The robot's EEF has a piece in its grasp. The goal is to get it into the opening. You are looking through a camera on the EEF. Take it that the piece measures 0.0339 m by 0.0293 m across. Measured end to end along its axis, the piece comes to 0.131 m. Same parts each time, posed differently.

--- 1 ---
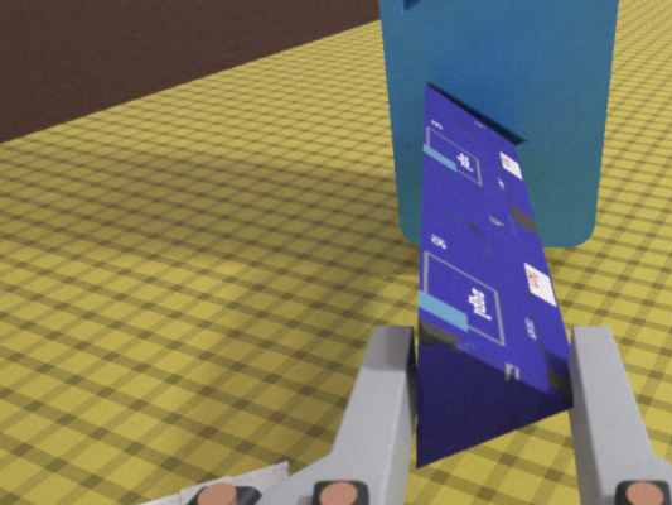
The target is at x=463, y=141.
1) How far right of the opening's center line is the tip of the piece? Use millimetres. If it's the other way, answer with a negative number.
-2.9
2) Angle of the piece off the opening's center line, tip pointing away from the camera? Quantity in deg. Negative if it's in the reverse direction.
+0.7
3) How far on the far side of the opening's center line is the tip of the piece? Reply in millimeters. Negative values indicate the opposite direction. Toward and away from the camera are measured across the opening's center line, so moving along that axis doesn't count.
-0.8
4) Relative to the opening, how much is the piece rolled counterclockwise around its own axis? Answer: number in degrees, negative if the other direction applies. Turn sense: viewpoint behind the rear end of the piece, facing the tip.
-4.7
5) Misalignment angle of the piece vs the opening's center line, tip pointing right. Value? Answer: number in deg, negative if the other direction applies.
-4.0
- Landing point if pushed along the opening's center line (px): x=454, y=137

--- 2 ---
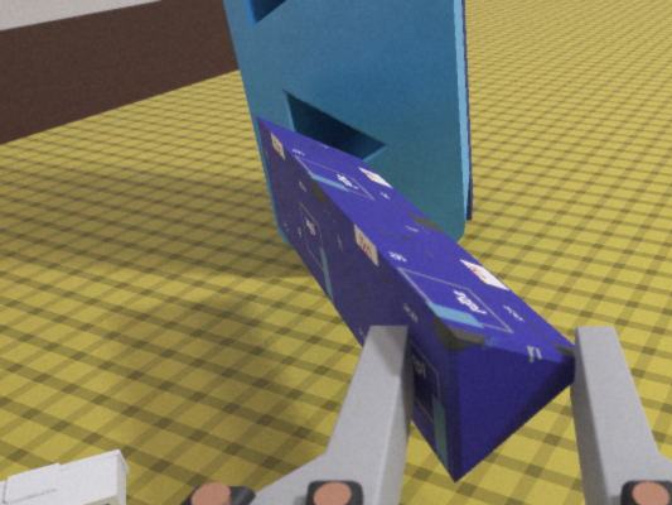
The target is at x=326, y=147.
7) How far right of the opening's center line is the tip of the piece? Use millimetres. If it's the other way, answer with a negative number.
-3.1
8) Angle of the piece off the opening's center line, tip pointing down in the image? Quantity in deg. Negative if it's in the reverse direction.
+0.6
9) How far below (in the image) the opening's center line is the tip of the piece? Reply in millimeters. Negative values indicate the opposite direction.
-2.1
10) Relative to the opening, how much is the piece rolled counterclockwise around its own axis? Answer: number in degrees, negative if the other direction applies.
-1.4
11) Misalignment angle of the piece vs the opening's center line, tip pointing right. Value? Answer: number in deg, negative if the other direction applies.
-28.5
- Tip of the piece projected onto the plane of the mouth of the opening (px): x=316, y=140

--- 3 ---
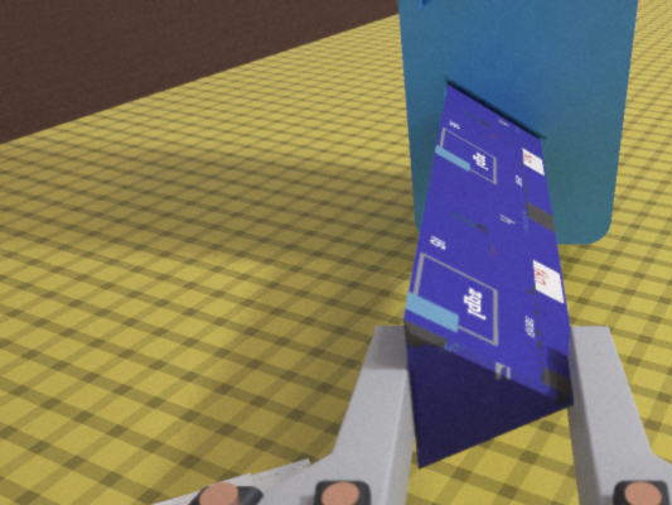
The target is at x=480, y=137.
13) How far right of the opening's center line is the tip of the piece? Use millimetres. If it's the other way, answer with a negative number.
0.0
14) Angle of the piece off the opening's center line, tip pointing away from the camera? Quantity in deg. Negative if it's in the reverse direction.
0.0
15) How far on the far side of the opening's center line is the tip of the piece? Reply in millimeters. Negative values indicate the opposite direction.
0.0
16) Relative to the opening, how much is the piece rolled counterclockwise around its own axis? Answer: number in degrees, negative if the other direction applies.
0.0
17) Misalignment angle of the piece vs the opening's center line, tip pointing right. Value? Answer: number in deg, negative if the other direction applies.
0.0
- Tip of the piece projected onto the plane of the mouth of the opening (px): x=480, y=137

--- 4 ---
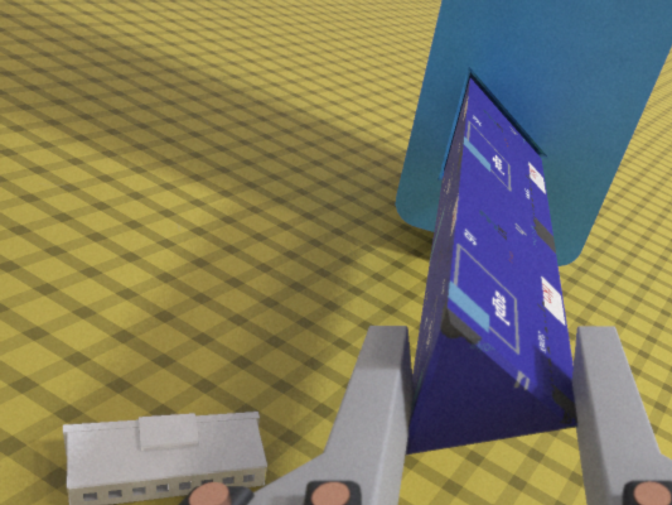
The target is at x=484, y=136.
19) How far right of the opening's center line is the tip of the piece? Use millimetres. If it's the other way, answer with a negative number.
0.0
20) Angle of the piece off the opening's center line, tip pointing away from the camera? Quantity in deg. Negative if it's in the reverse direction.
0.0
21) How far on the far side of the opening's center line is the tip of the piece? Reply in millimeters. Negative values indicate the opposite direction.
-0.1
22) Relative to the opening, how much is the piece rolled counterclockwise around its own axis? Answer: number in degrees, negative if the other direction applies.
0.0
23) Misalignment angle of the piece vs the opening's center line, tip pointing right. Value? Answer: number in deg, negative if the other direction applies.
0.0
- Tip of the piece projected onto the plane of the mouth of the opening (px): x=484, y=136

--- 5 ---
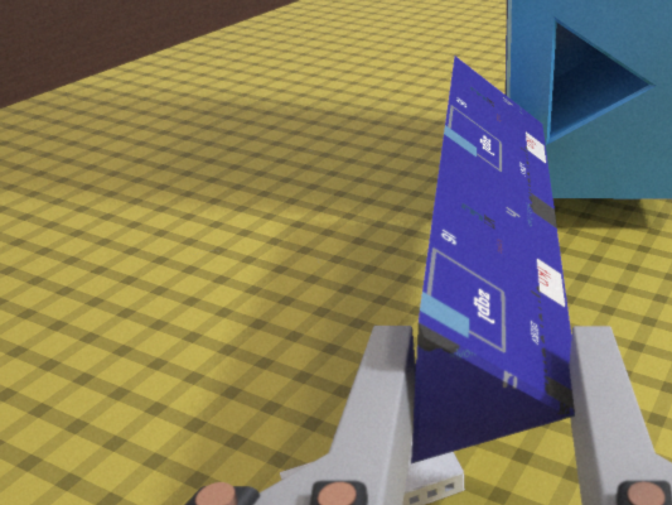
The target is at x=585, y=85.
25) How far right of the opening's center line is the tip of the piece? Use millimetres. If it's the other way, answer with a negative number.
-33.3
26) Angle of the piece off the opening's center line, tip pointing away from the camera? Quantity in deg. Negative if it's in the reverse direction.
0.0
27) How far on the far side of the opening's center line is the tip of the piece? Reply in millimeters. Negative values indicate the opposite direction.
+3.5
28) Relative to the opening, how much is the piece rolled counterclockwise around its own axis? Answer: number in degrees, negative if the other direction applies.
-6.6
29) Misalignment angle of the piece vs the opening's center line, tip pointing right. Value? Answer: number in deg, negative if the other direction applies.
0.0
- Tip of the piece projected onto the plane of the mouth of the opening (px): x=481, y=112

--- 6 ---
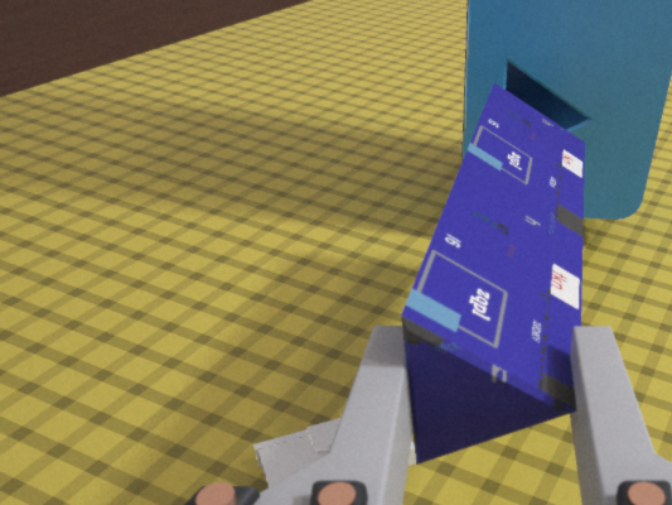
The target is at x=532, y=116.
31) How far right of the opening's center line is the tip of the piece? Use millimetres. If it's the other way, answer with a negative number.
-4.0
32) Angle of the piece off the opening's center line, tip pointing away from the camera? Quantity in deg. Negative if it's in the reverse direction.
+4.3
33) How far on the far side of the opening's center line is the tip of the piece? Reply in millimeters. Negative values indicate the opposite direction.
-2.9
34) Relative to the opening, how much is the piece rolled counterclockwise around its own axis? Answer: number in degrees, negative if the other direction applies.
+3.5
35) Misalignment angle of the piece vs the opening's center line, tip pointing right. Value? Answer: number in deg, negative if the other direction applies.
+7.6
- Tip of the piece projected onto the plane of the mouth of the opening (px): x=519, y=111

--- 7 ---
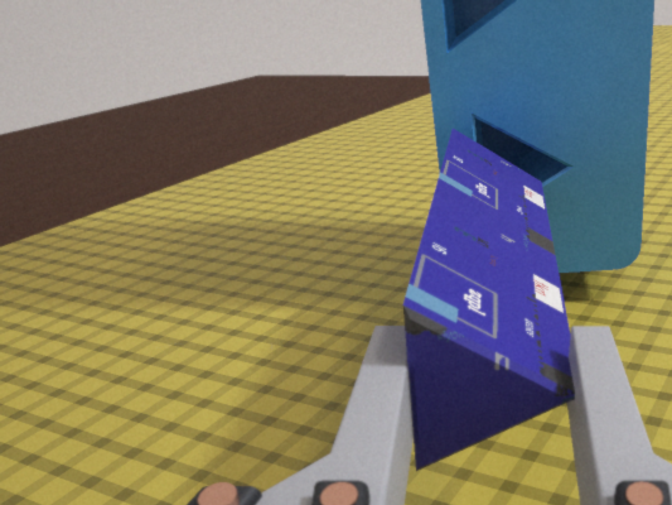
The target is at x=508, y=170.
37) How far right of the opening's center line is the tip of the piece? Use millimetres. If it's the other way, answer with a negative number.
-8.5
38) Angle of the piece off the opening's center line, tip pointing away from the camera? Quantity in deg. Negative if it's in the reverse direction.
0.0
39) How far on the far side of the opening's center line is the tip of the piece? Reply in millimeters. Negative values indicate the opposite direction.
+2.7
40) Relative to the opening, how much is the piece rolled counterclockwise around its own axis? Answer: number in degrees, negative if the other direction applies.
-4.0
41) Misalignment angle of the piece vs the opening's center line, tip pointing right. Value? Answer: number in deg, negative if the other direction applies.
0.0
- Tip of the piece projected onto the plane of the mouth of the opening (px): x=483, y=178

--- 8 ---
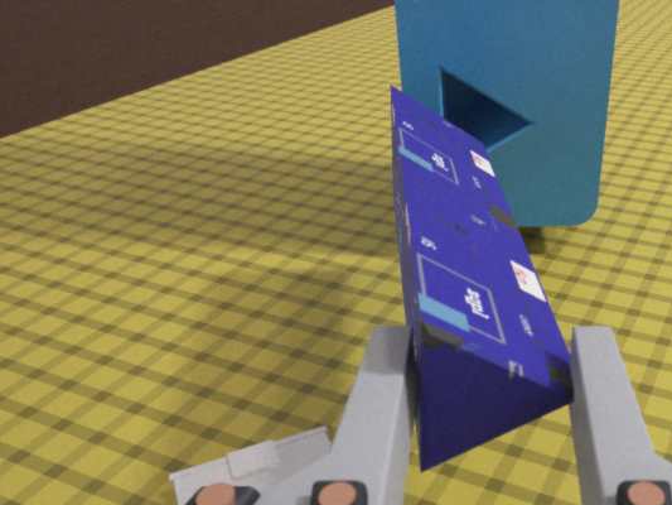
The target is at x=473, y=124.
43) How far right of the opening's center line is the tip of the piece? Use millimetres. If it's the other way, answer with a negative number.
-16.6
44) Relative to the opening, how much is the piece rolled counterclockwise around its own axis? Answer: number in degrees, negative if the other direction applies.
-4.1
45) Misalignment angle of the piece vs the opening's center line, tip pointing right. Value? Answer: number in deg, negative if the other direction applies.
-6.5
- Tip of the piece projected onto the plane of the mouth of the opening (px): x=424, y=124
